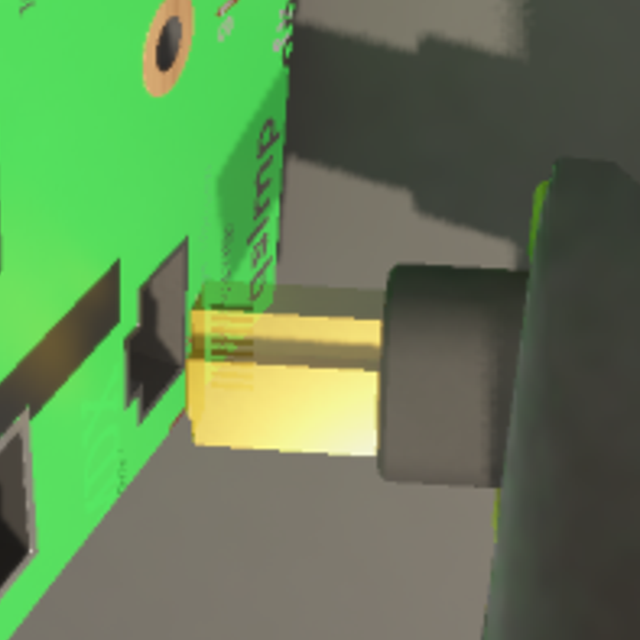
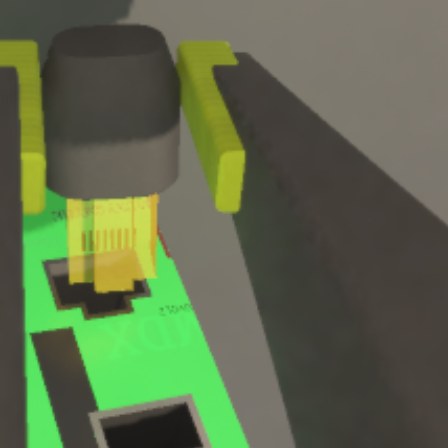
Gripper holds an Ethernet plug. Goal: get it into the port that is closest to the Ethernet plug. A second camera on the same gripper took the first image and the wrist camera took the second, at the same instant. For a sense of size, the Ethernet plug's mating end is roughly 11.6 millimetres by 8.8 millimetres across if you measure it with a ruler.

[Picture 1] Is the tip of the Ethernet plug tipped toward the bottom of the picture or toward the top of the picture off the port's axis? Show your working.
Tip at [197, 361]
20 mm back along its center line: [447, 376]
If it were straight, that would be at [432, 434]
The difference has a component of 60.4 px toward the top of the picture
At about 12.76 px/mm, that's 60.4 / 12.76 = 4.7 mm
Its rear end leans asin(4.7 / 20) = 14° that way, so its tip points toward the bottom of the picture
Answer: down
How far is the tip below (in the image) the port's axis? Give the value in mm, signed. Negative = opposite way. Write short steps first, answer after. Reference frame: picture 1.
Tip at [197, 361], port at [162, 331]
Gap along the axis ≈ 3.6 mm
Pushed straight in, it lands at [157, 348]
Its miss has a component of 18.5 px toward the bottom of the picture
Scale that way ≈ 12.33 px/mm
Offset = 18.5 / 12.33 = 1.5 mm
Answer: 1.5
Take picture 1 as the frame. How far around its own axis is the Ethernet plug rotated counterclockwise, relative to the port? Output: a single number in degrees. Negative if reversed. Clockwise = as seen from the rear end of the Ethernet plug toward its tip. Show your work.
Across its tip, its midline runs from [196, 294] to [198, 426]
Matched to the port, that would run from [193, 301] to [201, 418]
So it's rolled about 13° clockwise
Answer: -13
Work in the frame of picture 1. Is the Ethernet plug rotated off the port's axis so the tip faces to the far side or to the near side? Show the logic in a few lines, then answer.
If it were straight, the Ethernet plug would be seen about 70° from end-on
It's seen about 80° from end-on
Its rear end leans 80 - 70 = 10° to the far side, so its tip points to the near side
Answer: near side
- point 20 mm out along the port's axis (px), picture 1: [393, 402]
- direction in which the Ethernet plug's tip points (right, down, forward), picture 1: [-1.00, -0.06, 0.04]
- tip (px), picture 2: [110, 267]
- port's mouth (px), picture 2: [96, 278]
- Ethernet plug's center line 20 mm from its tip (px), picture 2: [109, 142]
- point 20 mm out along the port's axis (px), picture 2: [119, 184]
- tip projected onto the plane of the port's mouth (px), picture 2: [106, 282]
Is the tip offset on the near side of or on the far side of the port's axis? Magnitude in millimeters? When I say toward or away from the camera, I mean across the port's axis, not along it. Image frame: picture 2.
near side, 0.3 mm
